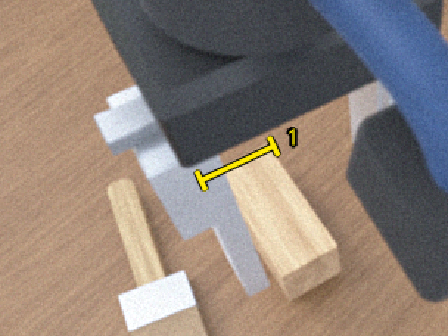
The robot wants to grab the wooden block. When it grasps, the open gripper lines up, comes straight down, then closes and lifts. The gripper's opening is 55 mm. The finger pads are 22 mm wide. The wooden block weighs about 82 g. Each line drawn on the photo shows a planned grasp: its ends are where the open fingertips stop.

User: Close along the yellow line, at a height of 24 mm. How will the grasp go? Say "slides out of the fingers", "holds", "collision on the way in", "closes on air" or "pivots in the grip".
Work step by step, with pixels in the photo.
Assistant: Open fingertips: [201, 180] and [273, 146]
Way in: clear.
The fingers overlap it by 13 mm from their tips.
Width at the pads: 39 mm
Once gripped, the pads press on it head-on.
Weight: about 82 g
Center of mass: [278, 221], 45 mm horizontally from the middle of where it's gripped
The pads can hold that.
Answer: holds
